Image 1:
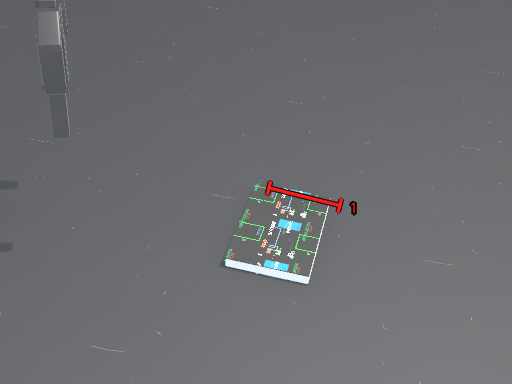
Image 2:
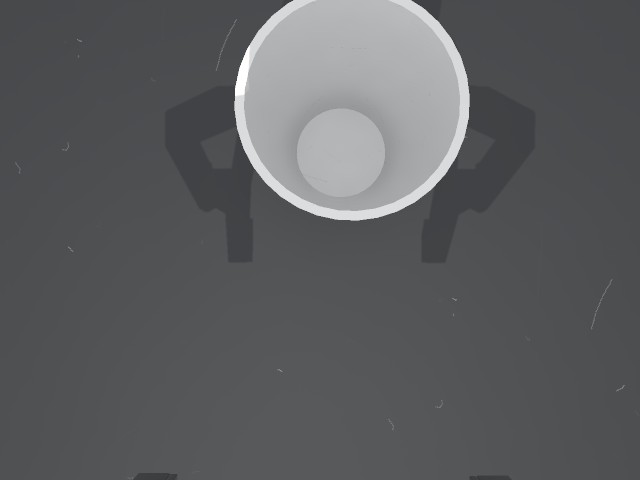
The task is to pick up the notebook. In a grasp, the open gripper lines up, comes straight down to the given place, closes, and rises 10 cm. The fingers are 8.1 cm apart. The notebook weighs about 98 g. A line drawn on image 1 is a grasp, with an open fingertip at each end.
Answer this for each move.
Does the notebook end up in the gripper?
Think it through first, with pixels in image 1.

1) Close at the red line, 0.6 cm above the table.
Open fingertips: [268, 187] and [339, 205]
Way in: a finger hits the notebook at [266, 187].
Answer: No.
